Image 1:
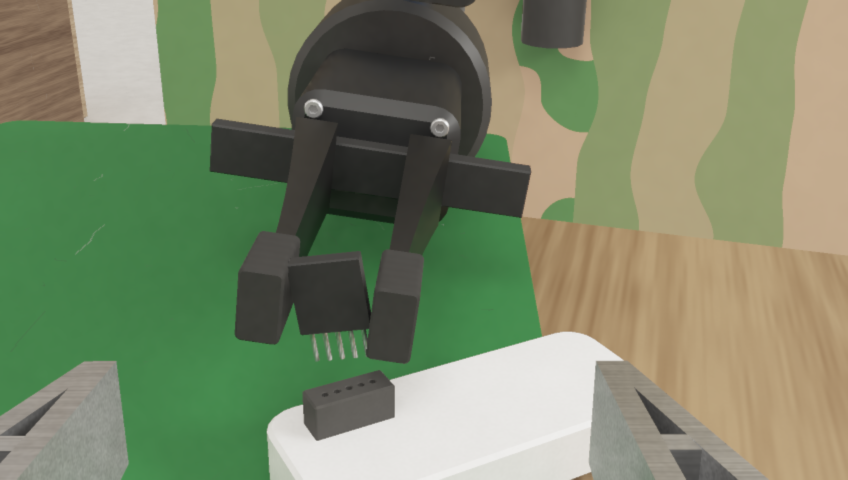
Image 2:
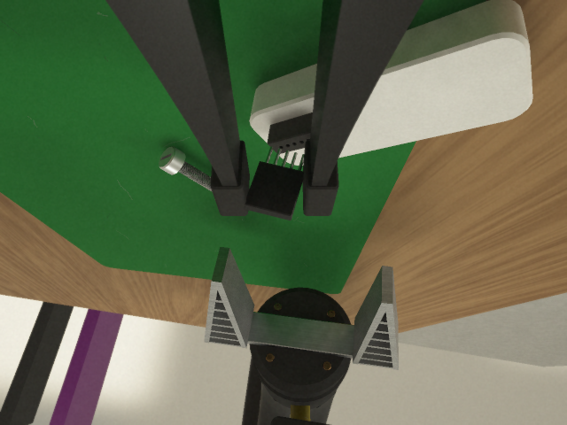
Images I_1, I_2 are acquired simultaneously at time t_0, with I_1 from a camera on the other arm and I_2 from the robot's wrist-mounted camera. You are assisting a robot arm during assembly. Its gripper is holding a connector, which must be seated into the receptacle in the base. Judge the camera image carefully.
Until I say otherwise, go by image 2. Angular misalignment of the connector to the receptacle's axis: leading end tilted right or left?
right
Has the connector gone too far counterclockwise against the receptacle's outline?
No
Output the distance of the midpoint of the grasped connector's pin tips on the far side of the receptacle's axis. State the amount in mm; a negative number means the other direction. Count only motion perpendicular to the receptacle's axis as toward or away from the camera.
-3
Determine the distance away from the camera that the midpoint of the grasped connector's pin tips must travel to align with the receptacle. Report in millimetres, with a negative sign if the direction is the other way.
3
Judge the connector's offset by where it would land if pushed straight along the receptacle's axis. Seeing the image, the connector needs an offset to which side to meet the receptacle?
The right
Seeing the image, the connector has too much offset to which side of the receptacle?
The left
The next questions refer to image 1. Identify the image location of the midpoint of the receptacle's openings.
(349, 387)
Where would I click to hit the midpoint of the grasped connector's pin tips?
(342, 357)
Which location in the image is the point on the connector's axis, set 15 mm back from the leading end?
(329, 289)
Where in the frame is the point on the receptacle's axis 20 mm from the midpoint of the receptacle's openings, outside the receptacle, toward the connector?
(347, 296)
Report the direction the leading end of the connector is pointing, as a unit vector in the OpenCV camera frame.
[0.13, 0.91, 0.39]
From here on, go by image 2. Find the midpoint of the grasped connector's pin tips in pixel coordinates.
(287, 151)
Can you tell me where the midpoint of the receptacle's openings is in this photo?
(294, 144)
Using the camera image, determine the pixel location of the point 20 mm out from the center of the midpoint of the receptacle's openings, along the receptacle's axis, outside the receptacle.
(286, 199)
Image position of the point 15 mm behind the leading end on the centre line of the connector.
(274, 192)
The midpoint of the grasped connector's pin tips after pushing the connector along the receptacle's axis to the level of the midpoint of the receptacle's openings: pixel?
(289, 138)
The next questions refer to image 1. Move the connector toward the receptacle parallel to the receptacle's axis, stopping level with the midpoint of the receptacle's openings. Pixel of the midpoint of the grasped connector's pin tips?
(342, 379)
